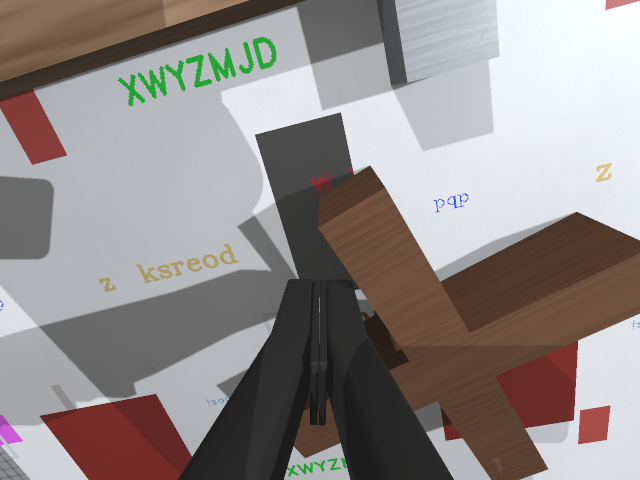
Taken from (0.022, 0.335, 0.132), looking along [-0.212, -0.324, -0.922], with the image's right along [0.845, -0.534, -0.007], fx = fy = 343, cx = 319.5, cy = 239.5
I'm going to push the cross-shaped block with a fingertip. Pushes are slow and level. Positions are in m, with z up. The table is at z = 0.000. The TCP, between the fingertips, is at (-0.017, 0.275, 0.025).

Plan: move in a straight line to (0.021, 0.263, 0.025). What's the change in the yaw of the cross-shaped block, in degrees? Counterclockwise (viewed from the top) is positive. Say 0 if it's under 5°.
-25

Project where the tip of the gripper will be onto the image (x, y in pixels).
(427, 282)

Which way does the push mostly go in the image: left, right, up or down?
right

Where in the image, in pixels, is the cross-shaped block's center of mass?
(437, 337)

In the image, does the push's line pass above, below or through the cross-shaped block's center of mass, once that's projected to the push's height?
Above it

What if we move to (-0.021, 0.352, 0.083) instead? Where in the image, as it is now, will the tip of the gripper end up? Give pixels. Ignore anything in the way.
(1, 156)

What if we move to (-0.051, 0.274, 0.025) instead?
(247, 347)
